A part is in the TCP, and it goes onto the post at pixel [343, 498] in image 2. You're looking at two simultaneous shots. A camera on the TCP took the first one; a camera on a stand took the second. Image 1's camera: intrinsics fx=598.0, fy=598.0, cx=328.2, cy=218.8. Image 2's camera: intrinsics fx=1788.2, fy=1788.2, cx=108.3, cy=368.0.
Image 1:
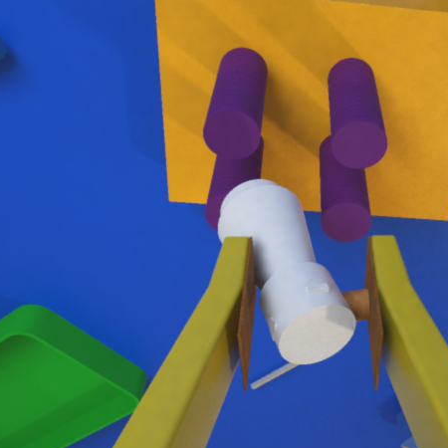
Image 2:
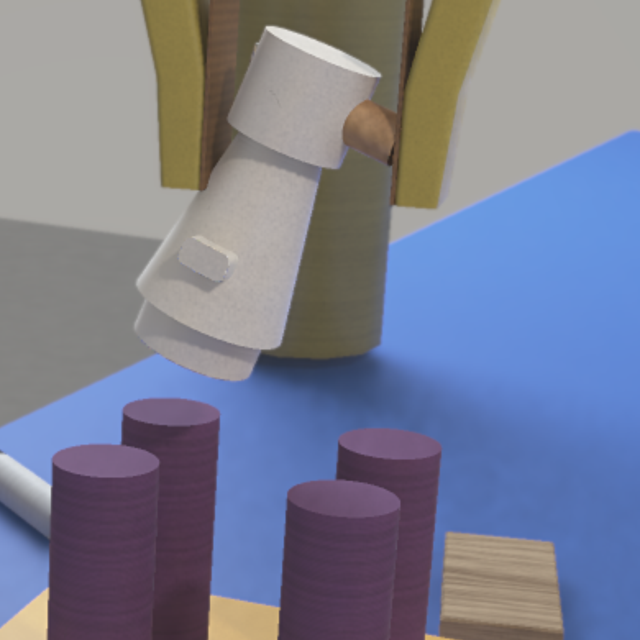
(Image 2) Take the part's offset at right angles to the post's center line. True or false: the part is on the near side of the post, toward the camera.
False
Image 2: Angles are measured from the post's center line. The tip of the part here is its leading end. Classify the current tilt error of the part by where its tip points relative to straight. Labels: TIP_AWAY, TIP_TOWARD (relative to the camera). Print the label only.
TIP_AWAY
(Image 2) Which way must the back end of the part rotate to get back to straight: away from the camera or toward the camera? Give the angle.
Away from the camera, 3°
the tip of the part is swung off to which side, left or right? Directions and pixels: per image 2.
left
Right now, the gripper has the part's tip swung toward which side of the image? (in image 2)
Left
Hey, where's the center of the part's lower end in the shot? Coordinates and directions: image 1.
x=254, y=208
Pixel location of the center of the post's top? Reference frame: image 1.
x=346, y=223
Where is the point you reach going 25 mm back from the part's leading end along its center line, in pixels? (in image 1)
x=276, y=252
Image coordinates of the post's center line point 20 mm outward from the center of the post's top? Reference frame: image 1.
x=349, y=257
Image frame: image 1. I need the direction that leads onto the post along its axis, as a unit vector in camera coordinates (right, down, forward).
[-0.03, -0.63, 0.77]
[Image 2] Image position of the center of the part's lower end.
x=191, y=351
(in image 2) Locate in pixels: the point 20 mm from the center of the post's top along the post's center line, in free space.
x=351, y=390
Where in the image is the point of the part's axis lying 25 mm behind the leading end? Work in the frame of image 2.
x=242, y=234
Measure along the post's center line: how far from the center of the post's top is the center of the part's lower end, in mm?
18 mm
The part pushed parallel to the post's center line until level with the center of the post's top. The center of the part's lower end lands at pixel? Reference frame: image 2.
x=187, y=441
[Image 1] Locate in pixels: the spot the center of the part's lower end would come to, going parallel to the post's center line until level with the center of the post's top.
x=257, y=178
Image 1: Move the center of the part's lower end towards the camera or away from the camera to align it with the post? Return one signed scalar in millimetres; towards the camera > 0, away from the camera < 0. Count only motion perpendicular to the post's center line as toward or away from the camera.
-22
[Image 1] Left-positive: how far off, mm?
34 mm
